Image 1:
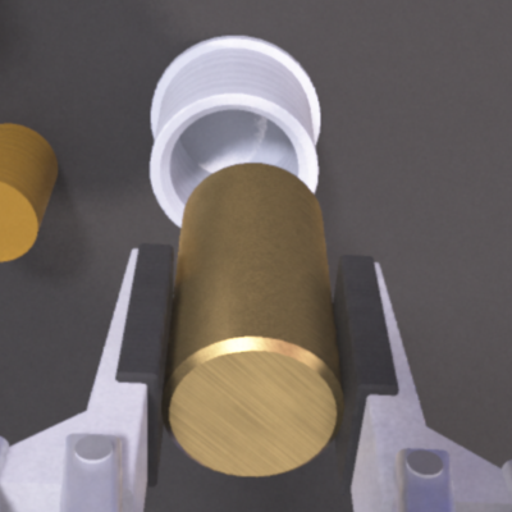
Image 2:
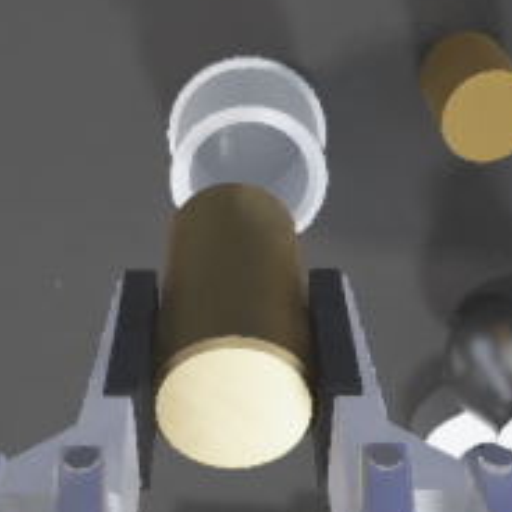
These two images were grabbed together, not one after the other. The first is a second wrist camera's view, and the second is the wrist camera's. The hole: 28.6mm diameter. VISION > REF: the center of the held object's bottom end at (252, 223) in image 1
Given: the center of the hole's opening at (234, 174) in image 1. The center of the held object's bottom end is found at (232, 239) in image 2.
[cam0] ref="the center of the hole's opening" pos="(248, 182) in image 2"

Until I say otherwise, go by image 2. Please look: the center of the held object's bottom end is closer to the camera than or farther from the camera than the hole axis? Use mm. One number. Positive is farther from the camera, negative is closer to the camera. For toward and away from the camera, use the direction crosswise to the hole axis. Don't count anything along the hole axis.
1.9
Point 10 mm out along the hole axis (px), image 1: (233, 196)
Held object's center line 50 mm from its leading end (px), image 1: (252, 382)
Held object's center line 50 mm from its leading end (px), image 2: (233, 380)
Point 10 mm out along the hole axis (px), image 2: (249, 201)
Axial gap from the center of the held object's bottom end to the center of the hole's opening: 24.2 mm
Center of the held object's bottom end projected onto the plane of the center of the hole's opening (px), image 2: (232, 190)
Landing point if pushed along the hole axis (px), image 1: (252, 167)
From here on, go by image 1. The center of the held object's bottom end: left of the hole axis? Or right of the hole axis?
Right
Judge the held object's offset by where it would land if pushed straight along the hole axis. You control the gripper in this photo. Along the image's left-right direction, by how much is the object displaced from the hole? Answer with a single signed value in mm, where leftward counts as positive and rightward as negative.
-3.9 mm
